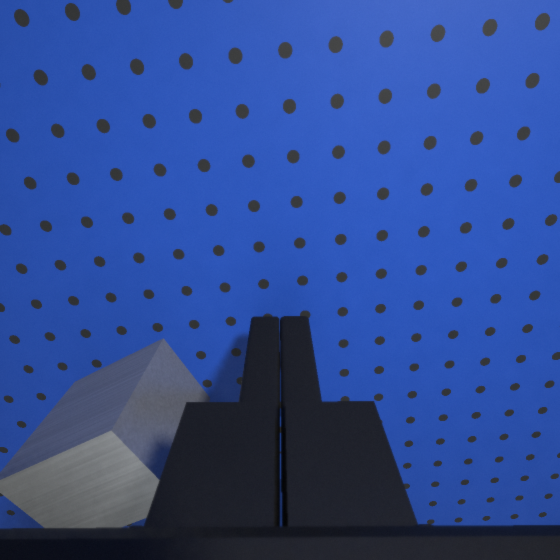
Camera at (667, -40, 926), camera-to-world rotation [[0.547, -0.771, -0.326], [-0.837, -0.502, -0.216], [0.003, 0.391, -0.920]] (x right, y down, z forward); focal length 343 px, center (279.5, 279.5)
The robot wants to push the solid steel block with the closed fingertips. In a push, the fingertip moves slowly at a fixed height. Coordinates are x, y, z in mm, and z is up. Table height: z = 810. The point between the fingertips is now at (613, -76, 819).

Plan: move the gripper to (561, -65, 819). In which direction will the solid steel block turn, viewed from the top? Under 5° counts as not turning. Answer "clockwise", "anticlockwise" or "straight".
clockwise

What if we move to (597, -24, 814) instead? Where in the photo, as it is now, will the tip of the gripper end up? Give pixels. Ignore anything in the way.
(132, 285)

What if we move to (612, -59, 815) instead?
(238, 304)

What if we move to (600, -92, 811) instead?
(295, 361)
